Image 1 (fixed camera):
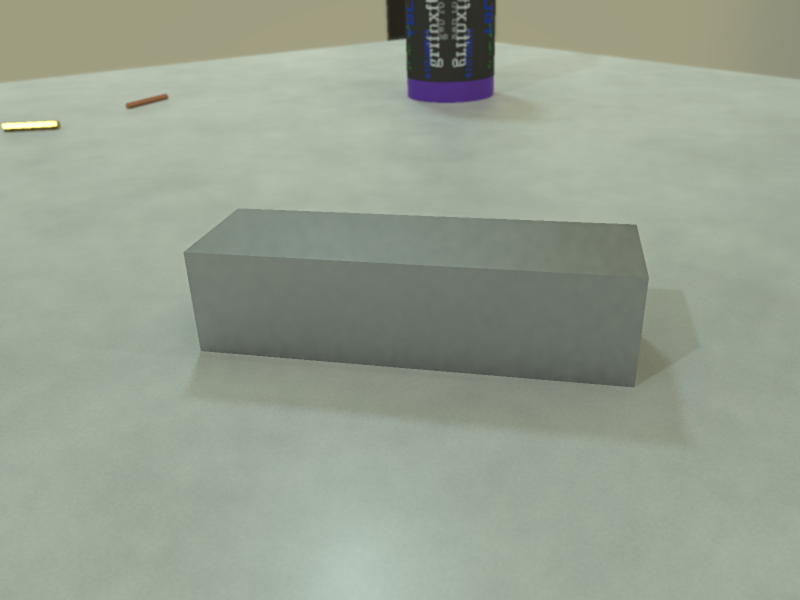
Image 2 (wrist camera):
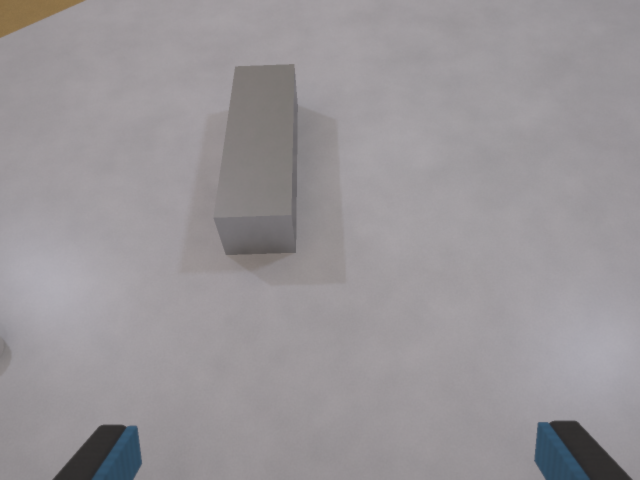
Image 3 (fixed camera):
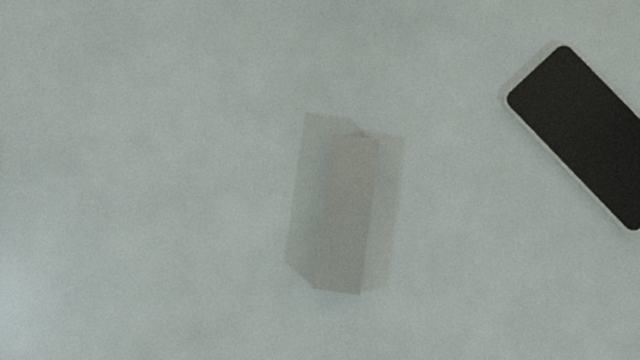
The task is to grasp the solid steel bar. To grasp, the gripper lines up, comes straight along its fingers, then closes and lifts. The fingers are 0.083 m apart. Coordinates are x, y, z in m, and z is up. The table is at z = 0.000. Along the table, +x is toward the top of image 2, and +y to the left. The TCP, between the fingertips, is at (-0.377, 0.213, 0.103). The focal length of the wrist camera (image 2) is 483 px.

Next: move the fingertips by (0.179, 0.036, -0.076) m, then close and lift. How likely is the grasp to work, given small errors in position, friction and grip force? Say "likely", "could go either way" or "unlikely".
likely

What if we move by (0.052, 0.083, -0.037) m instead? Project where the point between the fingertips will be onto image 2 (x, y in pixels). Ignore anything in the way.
(89, 310)

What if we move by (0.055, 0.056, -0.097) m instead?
(208, 368)

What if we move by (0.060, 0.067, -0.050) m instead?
(154, 308)
